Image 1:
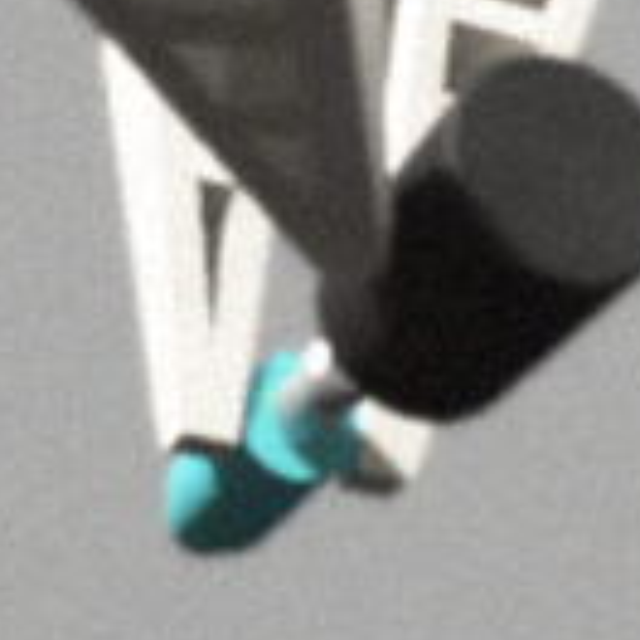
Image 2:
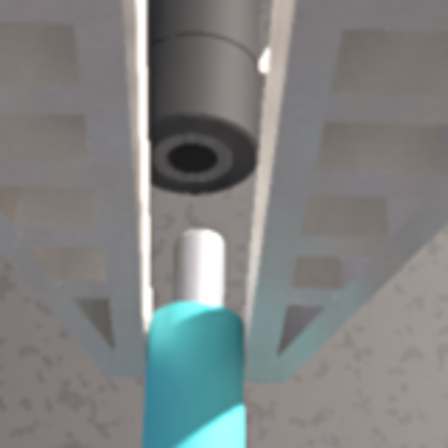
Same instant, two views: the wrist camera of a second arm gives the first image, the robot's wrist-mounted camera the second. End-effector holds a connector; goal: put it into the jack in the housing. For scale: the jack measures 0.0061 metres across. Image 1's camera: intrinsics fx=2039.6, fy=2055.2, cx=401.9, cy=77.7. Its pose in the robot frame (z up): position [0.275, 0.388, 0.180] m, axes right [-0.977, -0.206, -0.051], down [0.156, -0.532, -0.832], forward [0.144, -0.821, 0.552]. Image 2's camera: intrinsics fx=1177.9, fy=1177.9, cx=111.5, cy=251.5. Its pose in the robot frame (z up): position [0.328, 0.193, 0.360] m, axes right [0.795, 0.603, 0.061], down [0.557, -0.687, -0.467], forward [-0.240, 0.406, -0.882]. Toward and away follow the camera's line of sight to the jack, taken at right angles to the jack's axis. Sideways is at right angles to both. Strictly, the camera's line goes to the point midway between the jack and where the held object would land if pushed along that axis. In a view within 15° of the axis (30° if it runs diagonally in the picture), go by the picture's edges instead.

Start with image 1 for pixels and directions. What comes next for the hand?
Shift the connector 1 mm to the right. Then slide it straight in.
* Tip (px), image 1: (349, 365)
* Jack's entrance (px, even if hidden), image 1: (420, 317)
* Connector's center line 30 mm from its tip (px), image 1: (230, 491)
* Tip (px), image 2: (199, 238)
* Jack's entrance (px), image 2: (192, 158)
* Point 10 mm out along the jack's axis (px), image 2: (189, 229)
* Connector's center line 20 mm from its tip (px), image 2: (193, 403)
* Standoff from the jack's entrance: 12 mm
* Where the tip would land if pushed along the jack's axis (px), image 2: (202, 155)
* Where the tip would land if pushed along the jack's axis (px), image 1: (405, 305)
